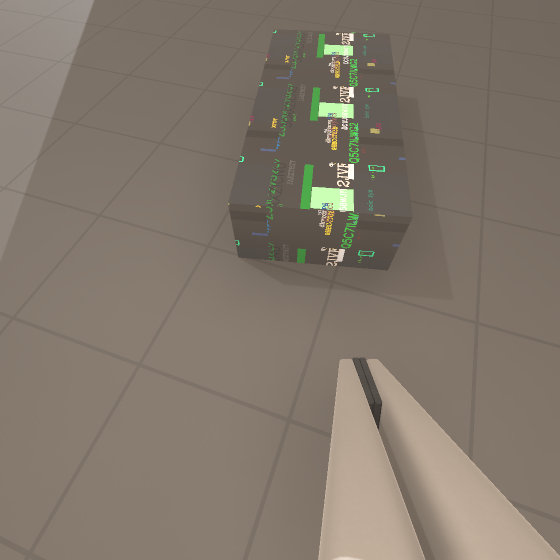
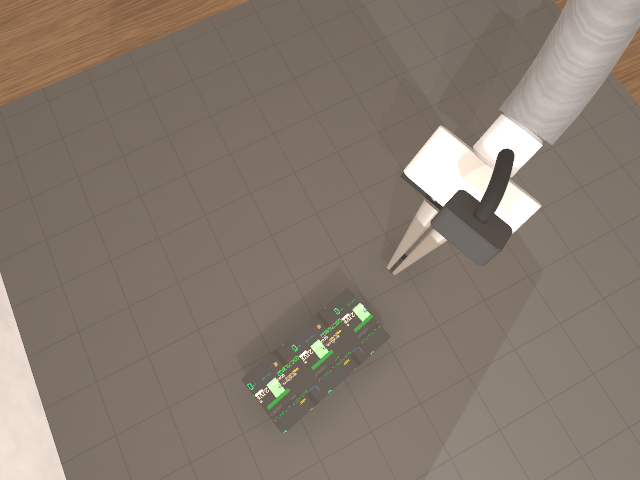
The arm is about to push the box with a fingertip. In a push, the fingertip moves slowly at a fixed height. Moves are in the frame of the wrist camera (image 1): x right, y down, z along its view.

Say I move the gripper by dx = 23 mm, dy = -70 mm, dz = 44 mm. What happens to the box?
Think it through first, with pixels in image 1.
The push goes from [356, 377] to [384, 197].
In image 1, it goes mostly up.
The center of mass is at [322, 132]. Projected to the push's height, it's at [322, 139].
The push's line passes right of the center of mass.
Pushing up, right of the center of mass, turns it counterclockwise.
Answer: It slides, and turns counterclockwise by about 10° (seen from above).

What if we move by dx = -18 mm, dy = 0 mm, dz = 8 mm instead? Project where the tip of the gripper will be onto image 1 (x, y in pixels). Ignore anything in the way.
[301, 371]

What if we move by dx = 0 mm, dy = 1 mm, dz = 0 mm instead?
[356, 380]

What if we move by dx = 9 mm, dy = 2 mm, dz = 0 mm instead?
[383, 384]

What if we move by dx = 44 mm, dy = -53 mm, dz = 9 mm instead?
[474, 223]
